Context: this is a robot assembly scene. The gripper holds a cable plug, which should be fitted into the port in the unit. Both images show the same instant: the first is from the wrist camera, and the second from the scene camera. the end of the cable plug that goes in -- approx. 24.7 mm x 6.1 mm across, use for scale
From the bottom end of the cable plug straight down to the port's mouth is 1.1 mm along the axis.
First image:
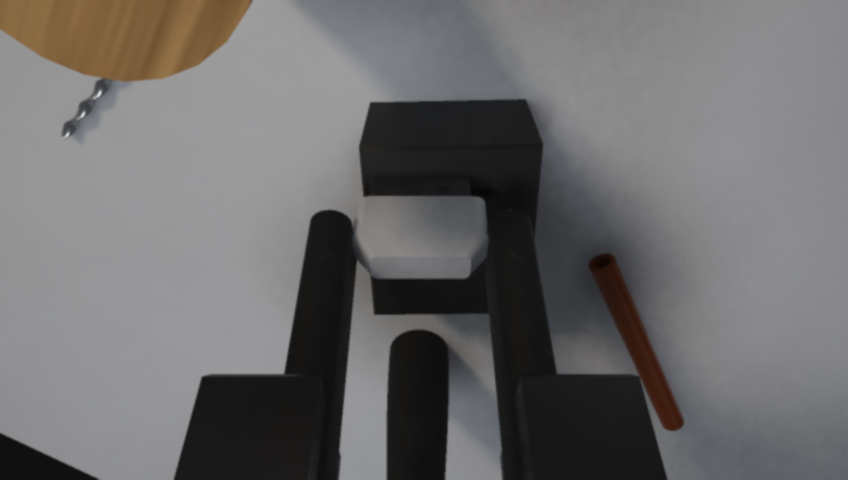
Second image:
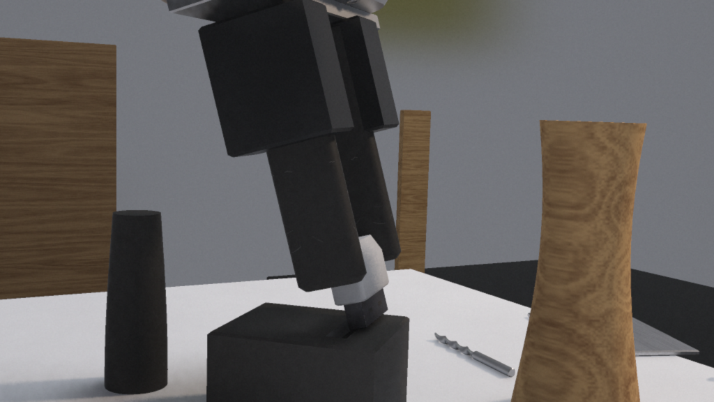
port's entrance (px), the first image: (453, 200)
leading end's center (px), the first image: (420, 186)
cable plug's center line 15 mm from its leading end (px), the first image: (420, 229)
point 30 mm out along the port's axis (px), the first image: (457, 267)
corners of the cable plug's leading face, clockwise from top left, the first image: (371, 177), (469, 177), (468, 194), (372, 194)
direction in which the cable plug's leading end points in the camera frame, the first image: [0.00, -0.75, 0.67]
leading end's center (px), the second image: (369, 320)
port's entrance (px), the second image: (347, 327)
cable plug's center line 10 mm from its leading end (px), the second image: (362, 290)
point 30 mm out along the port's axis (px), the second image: (350, 236)
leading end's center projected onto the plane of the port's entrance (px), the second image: (369, 323)
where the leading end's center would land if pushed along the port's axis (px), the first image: (420, 184)
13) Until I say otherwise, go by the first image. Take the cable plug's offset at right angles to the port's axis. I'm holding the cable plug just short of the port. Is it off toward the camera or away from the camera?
It's off toward the camera.
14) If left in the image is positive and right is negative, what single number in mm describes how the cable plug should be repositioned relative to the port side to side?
-8 mm
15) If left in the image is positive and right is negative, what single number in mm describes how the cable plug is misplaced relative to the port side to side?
+8 mm
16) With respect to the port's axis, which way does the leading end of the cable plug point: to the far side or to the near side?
near side
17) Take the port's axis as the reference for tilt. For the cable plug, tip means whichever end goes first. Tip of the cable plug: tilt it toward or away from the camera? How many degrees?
Away, 15.4°
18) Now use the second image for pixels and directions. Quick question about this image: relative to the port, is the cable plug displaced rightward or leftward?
It's displaced rightward.
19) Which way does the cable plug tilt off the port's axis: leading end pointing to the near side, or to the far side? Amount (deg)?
near side, 3.8°
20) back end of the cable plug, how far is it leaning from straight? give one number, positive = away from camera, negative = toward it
+3.8°
